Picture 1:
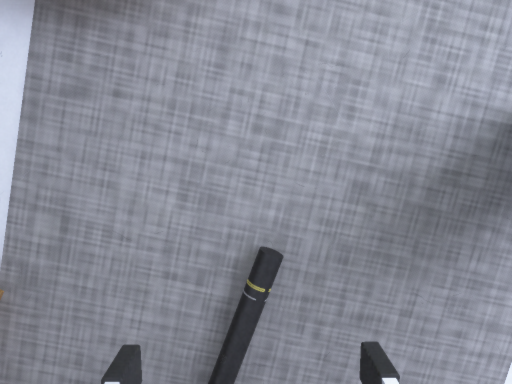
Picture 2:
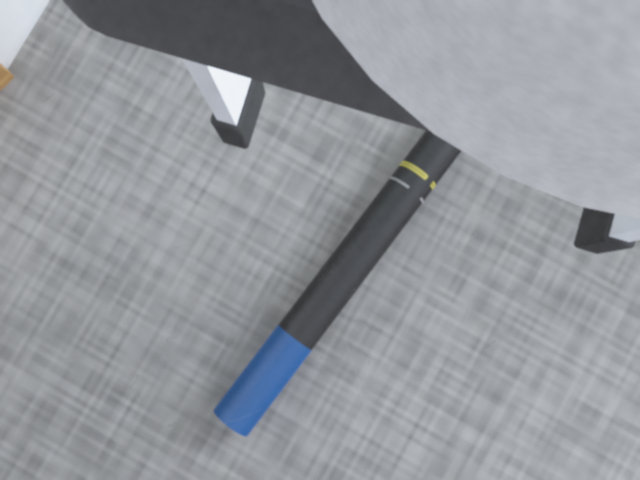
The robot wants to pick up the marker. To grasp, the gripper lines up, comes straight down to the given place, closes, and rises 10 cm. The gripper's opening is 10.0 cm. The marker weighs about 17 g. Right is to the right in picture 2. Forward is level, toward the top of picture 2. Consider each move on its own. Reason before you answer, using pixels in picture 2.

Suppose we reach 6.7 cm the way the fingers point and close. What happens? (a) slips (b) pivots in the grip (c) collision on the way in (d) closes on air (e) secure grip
Open fingertips: (272, 162) and (519, 236)
Their height above the table: 0.6 cm
Way in: clear.
The fingers overlap it by 1.1 cm from their tips.
Width at the pads: 2.2 cm
Once gripped, the pads press on it head-on.
Weight: about 17 g
Center of mass: (342, 275), 3.7 cm horizontally from the middle of where it's gripped
The pads can hold that.
Answer: e

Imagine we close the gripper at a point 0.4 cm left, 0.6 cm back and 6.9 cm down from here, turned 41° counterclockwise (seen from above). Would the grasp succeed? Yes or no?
Open fingertips: (266, 267) and (499, 163)
Their height above the table: 0.3 cm
Way in: clear.
The fingers overlap it by 1.3 cm from their tips.
Width at the pads: 6.3 cm
Once gripped, the pads press on it head-on.
Weight: about 17 g
Center of mass: (342, 275), 3.1 cm horizontally from the middle of where it's gripped
The pads can hold that.
Answer: Yes

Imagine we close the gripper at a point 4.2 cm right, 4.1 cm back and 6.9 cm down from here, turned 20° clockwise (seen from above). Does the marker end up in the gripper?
Open fingertips: (401, 228) and (611, 385)
Their height above the table: 0.4 cm
Way in: a finger hits the marker at (403, 194).
Answer: No

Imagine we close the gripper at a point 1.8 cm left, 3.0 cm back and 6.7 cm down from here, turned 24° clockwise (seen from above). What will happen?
Open fingertips: (251, 191) and (449, 361)
Their height above the table: 0.6 cm
Way in: clear.
The fingers overlap it by 1.0 cm from their tips.
Width at the pads: 1.6 cm
Once gripped, the pads press on it head-on.
Weight: about 17 g
Center of mass: (342, 275), 0.2 cm horizontally from the middle of where it's gripped
The pads can hold that.
Answer: It's held firmly, and lifts cleanly.

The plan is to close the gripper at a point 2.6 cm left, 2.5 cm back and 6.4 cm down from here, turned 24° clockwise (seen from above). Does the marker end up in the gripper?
Open fingertips: (230, 177) and (428, 348)
Their height above the table: 0.8 cm
Way in: clear.
The fingers overlap it by 0.8 cm from their tips.
Width at the pads: 1.6 cm
Once gripped, the pads press on it about 10° from head-on.
Weight: about 17 g
Center of mass: (342, 275), 0.0 cm horizontally from the middle of where it's gripped
The pads can hold that.
Answer: Yes
